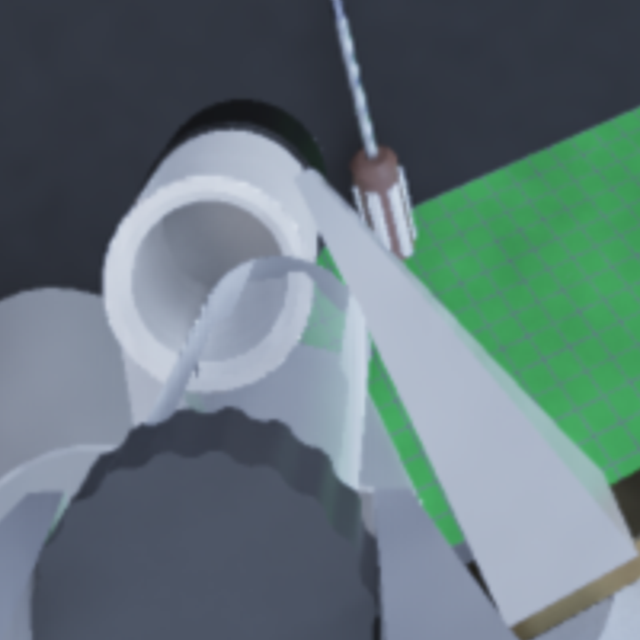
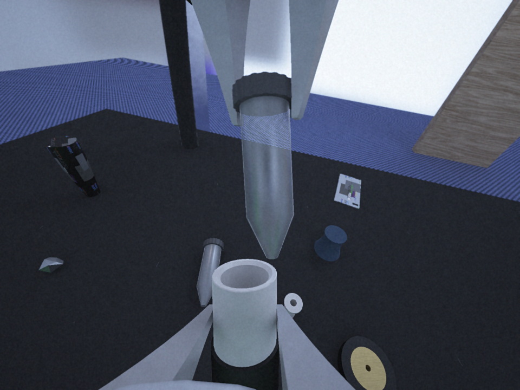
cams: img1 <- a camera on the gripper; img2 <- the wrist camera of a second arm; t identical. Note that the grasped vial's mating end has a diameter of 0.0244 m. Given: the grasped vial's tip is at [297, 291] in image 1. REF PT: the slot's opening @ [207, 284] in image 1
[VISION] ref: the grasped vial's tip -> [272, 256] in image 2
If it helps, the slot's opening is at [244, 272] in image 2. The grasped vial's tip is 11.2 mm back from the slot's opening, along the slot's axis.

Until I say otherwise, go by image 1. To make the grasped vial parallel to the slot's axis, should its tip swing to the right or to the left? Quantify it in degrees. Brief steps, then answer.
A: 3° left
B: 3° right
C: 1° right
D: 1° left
Tip at [297, 291]
50 mm back along its center line: [255, 440]
If it were straight, that would be at [280, 438]
The difference has a component of 23.8 px to the left
At about 8.69 px/mm, that's 23.8 / 8.69 = 2.7 mm
Its tail end leans asin(2.7 / 50) = 3° that way, so its tip points to the right
Final answer: A
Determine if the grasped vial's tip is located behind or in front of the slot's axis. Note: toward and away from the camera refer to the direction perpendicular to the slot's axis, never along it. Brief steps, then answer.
Image 1: tip at [297, 291], slot at [207, 284]
Image 2: tip at [272, 256], slot at [244, 272]
Let g be the gap along the axis, d the offset away from image 1's camera, and s the offset to the right in image 1
s ≈ 14.5 mm
In image 1 it looks -3.7 mm out along the axis: 0.33 g + 0.94 d - 0.1 s = -3.7
In image 2 it looks 6.9 mm out along the axis: 0.89 g - 0.31 d - 0.34 s = 6.9
Solving: g = 11.1 mm, d = -6.3 mm
Final answer: In front
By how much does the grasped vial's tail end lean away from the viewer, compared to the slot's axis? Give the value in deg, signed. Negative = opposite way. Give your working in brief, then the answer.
If it were straight, the grasped vial would be seen about 18° from end-on
It's seen about 19° from end-on
Its tail end leans 19 - 18 = 1° away from the viewer, so its tip points toward the viewer
Final answer: 1
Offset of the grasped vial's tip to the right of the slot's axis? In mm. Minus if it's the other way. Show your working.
Tip at [297, 291], slot at [207, 284]
Gap along the axis ≈ 11.2 mm
Pushed straight in, it lands at [299, 268]
Its miss has a component of 85.9 px to the right
Scale that way ≈ 5.94 px/mm
Offset = 85.9 / 5.94 = 14.5 mm
Final answer: 14.5
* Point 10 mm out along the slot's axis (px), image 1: [200, 305]
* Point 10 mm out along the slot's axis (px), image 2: [244, 255]
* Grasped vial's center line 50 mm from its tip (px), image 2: [267, 161]
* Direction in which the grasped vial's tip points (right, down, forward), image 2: [0.05, 1.00, 0.08]
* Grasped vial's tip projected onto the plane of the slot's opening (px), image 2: [272, 277]
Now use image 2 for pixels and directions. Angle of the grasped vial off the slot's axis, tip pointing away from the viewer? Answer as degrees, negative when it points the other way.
-1
